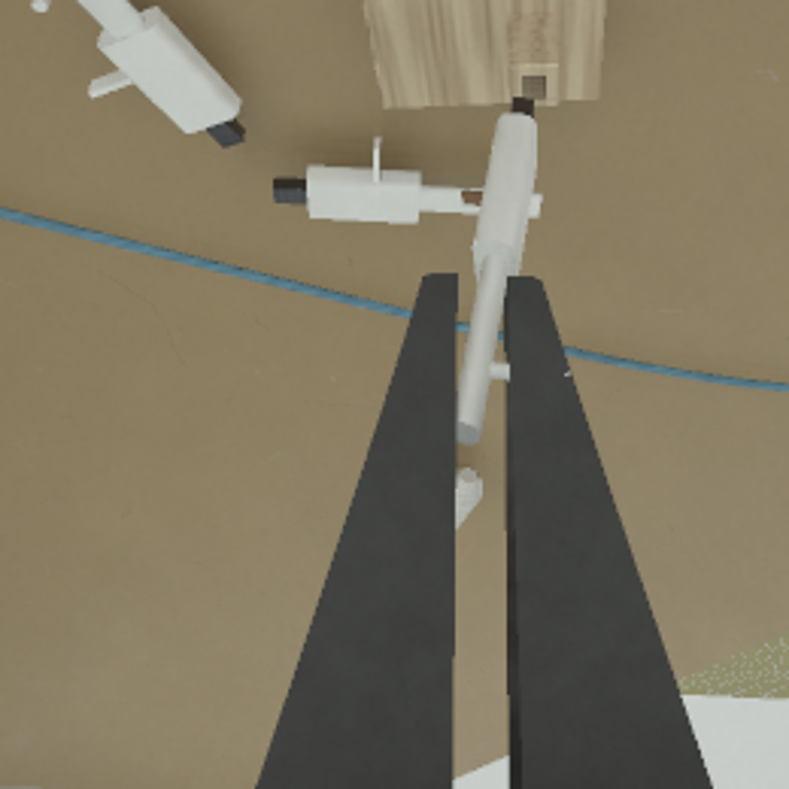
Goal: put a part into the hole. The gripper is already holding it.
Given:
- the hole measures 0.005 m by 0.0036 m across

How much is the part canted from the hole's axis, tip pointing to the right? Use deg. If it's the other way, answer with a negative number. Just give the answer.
9.2

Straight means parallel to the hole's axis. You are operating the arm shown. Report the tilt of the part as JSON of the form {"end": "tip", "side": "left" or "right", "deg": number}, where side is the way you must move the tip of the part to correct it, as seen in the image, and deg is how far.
{"end": "tip", "side": "left", "deg": 9.2}

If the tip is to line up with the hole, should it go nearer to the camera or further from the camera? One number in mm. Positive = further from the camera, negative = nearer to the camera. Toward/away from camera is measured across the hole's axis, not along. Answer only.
2.4

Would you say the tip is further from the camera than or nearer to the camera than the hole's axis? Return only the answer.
nearer

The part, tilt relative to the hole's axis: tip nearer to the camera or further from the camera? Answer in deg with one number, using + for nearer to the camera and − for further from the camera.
0.5

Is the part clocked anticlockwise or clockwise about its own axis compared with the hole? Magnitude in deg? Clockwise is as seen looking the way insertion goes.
Can't tell exactly from this view: probably between 16.0 degrees clockwise and 17.0 degrees anticlockwise. I'd look again from closer, or from another side.

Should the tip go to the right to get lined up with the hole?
yes

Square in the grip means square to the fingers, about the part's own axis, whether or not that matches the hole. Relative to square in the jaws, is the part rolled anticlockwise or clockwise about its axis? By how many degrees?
Hard to tell from this view: probably between 18.0 degrees clockwise and 16.0 degrees anticlockwise. A closer look or another angle would help.
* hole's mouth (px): (533, 88)
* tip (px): (524, 108)
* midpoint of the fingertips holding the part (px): (481, 282)
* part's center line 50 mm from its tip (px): (466, 426)
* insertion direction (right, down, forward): [0.00, -0.86, 0.51]
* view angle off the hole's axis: 45.0 degrees
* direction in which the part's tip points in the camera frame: [0.16, -0.86, 0.49]
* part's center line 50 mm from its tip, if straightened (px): (535, 427)
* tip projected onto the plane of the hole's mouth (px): (523, 76)
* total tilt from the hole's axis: 9.2 degrees
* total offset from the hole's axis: 2.8 mm
